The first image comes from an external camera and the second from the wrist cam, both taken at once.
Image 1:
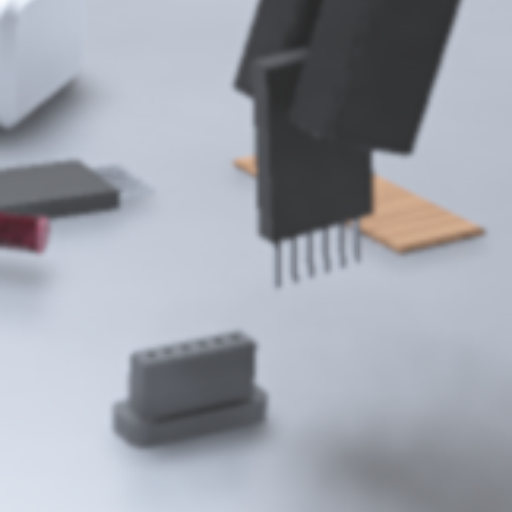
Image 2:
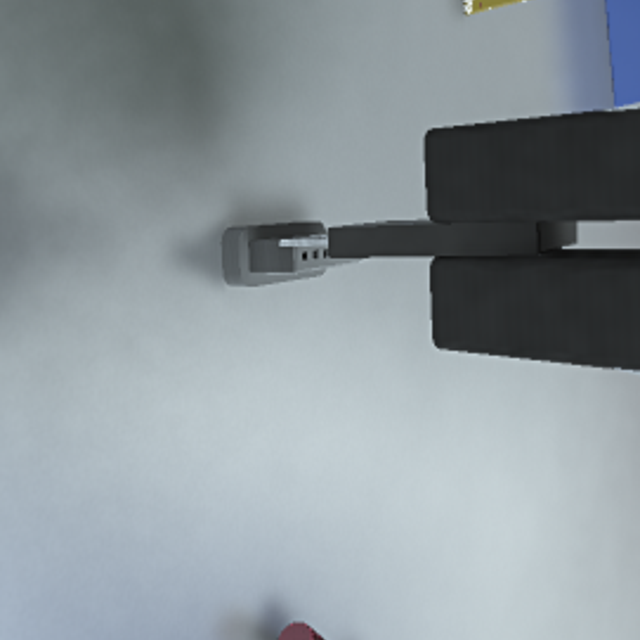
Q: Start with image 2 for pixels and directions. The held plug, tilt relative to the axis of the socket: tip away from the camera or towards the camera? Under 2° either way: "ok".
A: Towards
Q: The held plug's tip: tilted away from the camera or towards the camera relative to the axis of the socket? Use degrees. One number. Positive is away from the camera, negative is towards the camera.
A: -6
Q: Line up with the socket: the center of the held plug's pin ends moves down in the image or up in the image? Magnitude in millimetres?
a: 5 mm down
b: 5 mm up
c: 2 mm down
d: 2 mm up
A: c
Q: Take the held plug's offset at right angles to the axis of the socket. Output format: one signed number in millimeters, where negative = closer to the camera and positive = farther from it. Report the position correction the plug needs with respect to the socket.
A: 17
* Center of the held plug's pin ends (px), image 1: (318, 274)
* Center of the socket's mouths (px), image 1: (194, 345)
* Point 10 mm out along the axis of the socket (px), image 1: (197, 276)
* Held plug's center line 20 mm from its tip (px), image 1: (314, 137)
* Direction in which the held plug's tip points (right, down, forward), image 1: [0.01, 0.92, 0.40]
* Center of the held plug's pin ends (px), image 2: (307, 239)
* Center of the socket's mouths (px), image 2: (331, 252)
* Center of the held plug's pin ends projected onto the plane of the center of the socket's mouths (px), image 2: (254, 240)
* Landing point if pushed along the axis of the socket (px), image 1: (314, 330)
